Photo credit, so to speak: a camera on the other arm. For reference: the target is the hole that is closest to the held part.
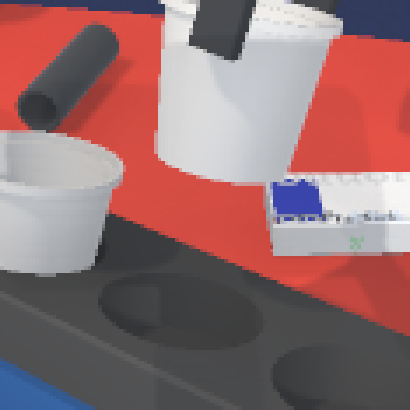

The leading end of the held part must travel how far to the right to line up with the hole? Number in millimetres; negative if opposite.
-2.9

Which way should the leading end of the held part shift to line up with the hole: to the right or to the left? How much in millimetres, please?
2.9 mm left

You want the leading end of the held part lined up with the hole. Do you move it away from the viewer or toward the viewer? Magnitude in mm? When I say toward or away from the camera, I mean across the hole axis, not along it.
10.4 mm toward

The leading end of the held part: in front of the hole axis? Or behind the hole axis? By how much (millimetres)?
10.4 mm behind

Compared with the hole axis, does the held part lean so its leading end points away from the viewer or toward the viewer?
toward
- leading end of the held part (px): (221, 161)
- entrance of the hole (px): (181, 309)
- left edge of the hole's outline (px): (99, 295)
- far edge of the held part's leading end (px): (223, 144)
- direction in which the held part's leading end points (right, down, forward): [-0.19, 0.92, 0.36]
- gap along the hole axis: 29.1 mm
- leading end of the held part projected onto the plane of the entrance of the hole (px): (198, 290)
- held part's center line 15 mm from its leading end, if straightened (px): (233, 91)
